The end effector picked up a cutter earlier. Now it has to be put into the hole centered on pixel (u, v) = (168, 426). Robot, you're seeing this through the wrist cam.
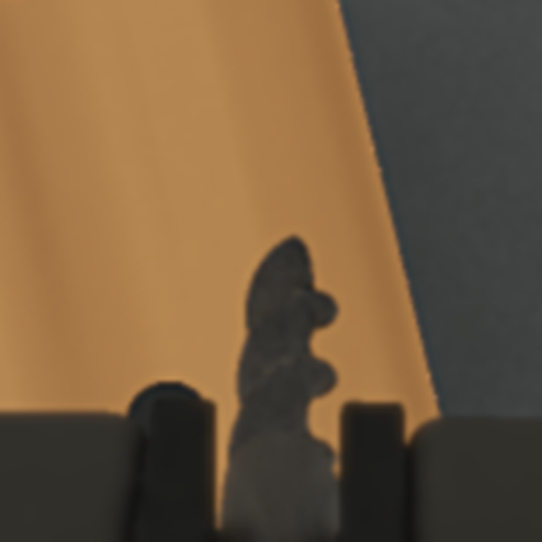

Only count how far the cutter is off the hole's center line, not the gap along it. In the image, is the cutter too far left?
No
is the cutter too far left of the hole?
no
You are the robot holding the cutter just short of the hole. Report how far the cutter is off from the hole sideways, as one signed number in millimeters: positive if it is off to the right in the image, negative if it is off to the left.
+6.5 mm
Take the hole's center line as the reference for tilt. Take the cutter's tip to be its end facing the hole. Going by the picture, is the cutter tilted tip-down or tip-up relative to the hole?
tip-up
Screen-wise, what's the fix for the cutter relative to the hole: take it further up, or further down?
Take it further down on the screen.
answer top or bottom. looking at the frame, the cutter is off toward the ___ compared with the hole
top
